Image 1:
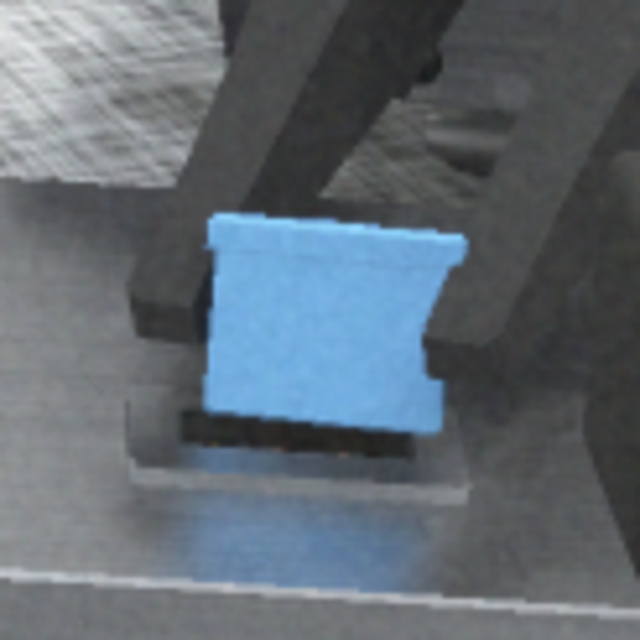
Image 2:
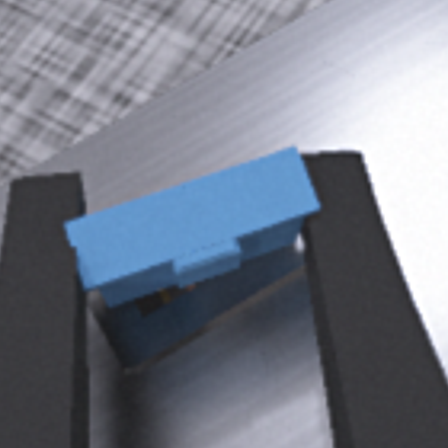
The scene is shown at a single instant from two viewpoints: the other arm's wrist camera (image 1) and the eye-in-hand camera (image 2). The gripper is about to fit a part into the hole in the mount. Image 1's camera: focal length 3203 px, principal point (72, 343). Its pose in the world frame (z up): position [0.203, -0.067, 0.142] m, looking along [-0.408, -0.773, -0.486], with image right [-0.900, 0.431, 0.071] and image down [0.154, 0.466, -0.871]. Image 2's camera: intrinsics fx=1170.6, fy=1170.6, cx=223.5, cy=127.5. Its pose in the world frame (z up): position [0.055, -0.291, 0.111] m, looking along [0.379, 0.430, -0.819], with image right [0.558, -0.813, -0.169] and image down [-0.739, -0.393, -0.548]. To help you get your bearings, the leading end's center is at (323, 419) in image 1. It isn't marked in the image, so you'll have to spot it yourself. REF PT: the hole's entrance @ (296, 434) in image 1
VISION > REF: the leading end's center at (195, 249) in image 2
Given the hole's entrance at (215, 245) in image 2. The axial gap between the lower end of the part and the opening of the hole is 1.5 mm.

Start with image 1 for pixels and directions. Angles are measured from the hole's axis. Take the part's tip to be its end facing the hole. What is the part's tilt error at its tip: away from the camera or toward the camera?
The tip is off by 20° toward the camera.
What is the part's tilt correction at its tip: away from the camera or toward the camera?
The tip needs 20° away from the camera.
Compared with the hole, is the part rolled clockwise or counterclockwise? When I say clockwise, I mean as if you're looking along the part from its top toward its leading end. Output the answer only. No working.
clockwise
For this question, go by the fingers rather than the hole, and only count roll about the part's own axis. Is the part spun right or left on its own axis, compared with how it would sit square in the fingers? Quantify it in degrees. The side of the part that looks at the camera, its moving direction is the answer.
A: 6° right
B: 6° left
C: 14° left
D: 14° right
D
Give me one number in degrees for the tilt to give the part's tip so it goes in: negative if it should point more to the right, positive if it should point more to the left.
+2°
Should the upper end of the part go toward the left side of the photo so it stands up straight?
No
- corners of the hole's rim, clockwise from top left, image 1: (178, 410), (411, 425), (417, 459), (180, 444)
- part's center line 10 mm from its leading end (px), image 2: (193, 227)
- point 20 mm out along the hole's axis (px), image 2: (171, 126)
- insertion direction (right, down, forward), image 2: [0.17, 0.55, 0.82]
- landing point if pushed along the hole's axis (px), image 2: (198, 256)
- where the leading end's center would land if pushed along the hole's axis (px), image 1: (321, 435)
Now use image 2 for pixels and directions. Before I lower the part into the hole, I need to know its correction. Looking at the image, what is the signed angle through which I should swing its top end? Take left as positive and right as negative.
3°
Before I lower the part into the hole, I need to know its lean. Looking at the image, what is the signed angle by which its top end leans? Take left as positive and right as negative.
-3°
